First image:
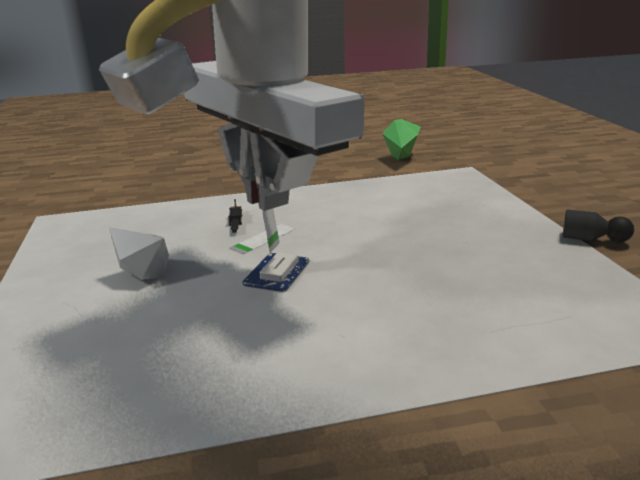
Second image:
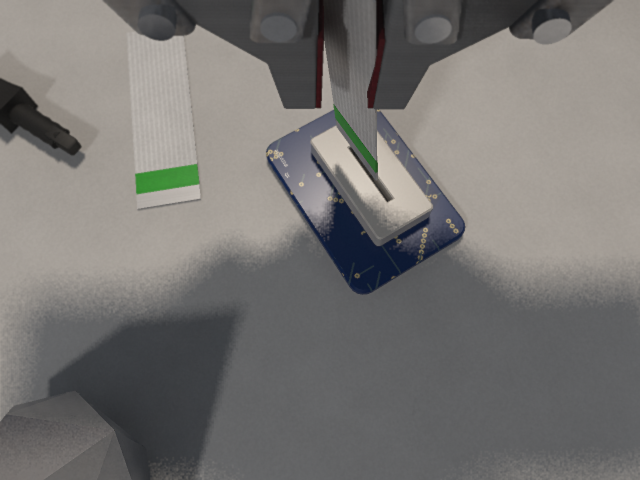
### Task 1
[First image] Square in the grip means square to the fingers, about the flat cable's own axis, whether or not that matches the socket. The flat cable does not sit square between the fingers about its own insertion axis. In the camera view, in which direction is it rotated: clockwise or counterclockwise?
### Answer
Counterclockwise

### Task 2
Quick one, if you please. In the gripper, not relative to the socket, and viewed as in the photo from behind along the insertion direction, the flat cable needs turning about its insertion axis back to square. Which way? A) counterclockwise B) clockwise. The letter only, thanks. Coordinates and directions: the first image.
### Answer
B

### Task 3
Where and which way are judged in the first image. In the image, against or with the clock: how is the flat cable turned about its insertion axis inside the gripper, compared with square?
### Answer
against the clock

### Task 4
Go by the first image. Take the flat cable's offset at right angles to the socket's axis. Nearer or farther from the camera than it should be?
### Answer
farther

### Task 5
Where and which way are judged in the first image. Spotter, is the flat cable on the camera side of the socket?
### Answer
No

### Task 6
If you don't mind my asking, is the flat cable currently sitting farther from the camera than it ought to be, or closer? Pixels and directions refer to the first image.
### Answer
farther

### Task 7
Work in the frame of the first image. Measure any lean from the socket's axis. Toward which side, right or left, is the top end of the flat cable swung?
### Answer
left

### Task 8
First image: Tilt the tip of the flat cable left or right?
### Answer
Left

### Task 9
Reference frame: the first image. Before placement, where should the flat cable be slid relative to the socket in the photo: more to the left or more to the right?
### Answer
It should be slid more to the right.

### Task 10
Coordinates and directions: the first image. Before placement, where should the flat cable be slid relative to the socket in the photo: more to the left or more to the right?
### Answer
It should be slid more to the right.

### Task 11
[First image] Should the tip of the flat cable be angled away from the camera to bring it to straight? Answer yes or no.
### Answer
yes
